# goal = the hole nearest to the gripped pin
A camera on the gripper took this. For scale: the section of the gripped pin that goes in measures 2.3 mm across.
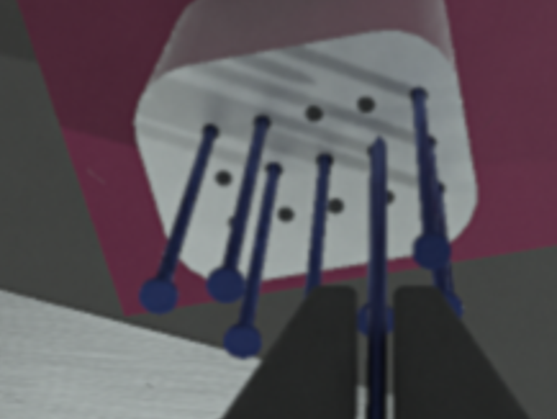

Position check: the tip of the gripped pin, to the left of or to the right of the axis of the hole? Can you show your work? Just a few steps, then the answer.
Tip at (379, 136), hole at (365, 104)
Gap along the axis ≈ 11.9 mm
Pushed straight in, it lands at (379, 105)
Its miss has a component of 13.5 px to the right
Scale that way ≈ 6.11 px/mm
Offset = 13.5 / 6.11 = 2.2 mm
Answer: Right
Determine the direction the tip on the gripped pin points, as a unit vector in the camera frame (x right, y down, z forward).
[0.01, -0.42, 0.91]
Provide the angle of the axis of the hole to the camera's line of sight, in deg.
23
